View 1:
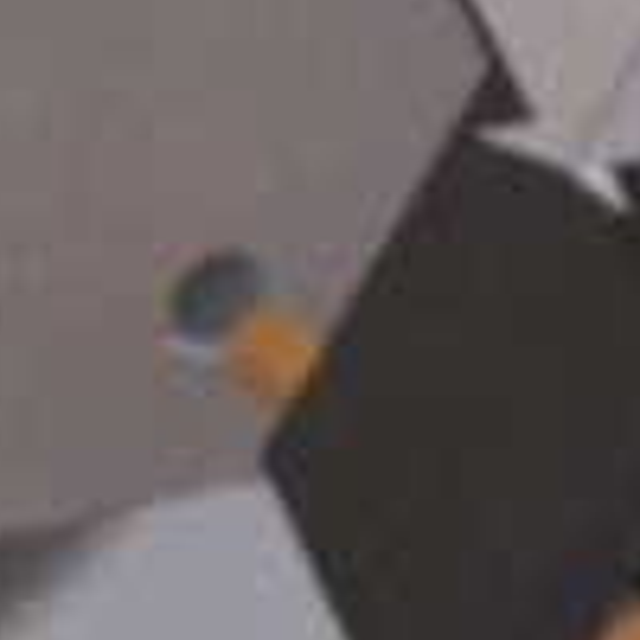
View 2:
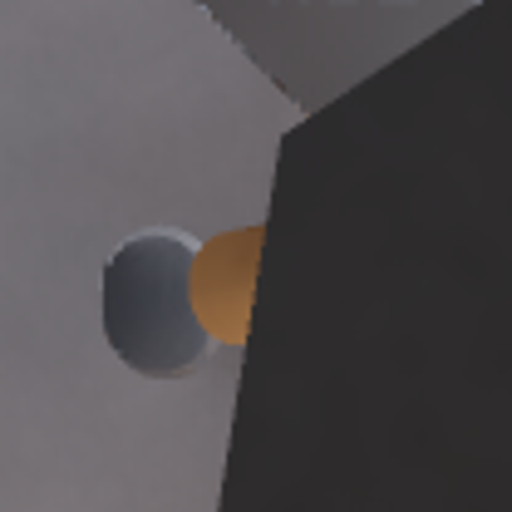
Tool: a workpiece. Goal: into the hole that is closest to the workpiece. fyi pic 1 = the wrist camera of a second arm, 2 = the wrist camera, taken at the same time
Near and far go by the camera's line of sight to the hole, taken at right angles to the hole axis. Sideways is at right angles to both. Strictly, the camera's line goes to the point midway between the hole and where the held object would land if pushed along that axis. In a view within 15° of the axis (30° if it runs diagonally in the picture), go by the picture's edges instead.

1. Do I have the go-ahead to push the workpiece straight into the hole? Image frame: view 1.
Yes. It's lined up and straight, so push it straight in.
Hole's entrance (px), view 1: (219, 304)
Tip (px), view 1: (266, 344)
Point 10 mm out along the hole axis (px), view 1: (315, 385)
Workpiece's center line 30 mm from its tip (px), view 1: (582, 608)
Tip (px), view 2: (235, 288)
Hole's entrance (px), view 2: (164, 302)
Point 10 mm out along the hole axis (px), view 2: (311, 275)
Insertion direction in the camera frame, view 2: [-0.66, 0.18, 0.73]
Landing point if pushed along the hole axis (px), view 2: (164, 300)
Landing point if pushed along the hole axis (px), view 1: (219, 306)
